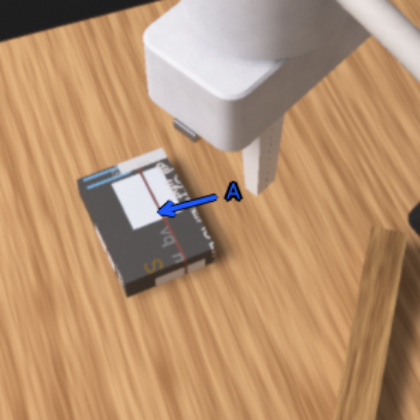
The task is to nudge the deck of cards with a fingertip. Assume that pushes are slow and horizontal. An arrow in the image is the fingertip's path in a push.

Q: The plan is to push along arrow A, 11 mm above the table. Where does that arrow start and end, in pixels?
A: From (214, 197) to (161, 211)

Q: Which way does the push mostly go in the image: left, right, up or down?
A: left

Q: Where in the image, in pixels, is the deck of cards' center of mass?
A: (145, 220)

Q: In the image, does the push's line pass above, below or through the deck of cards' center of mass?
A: Through it

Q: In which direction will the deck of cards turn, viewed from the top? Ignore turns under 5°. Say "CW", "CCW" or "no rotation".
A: no rotation
